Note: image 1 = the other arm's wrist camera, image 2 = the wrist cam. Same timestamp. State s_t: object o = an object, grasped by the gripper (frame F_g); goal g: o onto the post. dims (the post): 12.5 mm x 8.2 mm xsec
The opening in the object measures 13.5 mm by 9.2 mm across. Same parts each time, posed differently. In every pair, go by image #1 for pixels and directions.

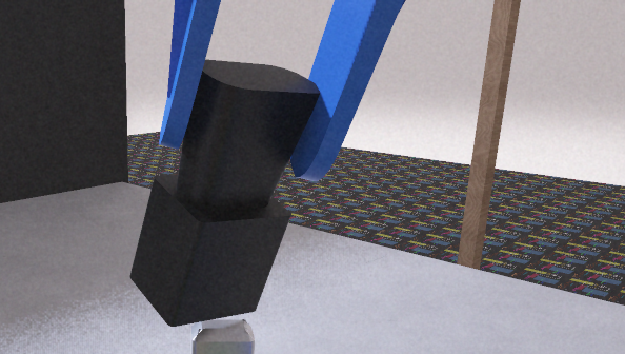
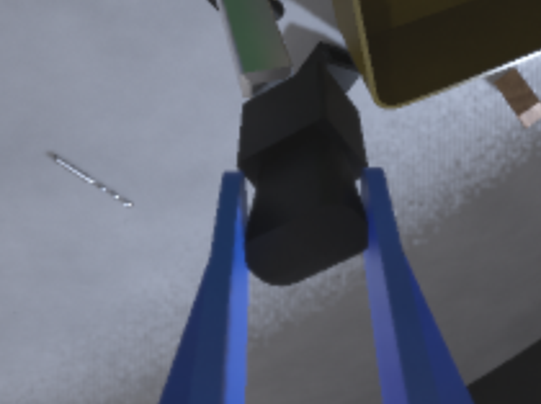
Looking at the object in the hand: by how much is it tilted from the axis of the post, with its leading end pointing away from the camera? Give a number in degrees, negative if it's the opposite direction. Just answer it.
+12

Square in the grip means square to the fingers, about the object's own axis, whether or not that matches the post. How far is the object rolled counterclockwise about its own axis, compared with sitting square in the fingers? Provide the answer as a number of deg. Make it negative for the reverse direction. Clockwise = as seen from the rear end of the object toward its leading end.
+32
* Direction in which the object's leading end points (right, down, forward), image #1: [-0.24, 0.83, 0.50]

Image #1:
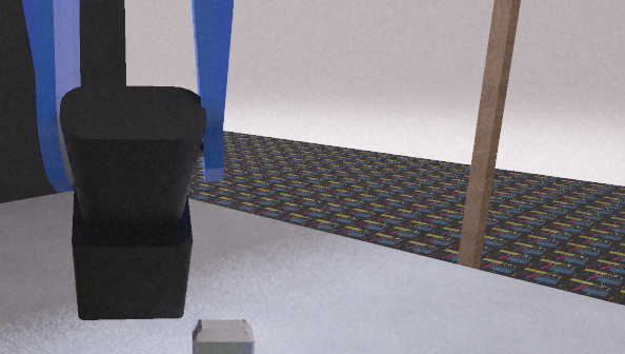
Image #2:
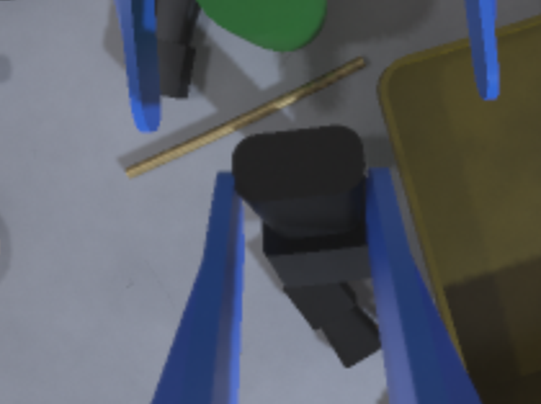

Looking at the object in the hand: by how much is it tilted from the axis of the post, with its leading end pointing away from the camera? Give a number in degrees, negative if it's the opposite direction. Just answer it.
+32

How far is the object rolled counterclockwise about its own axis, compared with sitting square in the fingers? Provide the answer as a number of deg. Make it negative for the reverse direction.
+2
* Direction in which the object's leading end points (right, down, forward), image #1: [-0.07, 0.64, 0.76]
